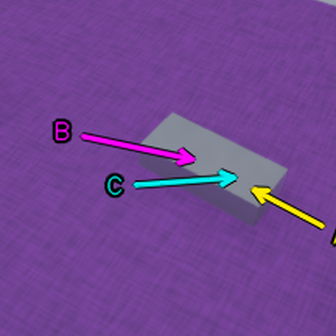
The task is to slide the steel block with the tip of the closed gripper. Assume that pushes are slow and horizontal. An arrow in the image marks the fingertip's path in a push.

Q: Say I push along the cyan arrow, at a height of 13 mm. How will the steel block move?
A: It slides, and turns counterclockwise by about 15° (seen from above).

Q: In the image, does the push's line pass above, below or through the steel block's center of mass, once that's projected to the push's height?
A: Below it

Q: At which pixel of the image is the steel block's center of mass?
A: (210, 166)

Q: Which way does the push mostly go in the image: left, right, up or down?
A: right

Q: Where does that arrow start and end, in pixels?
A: From (136, 184) to (233, 177)
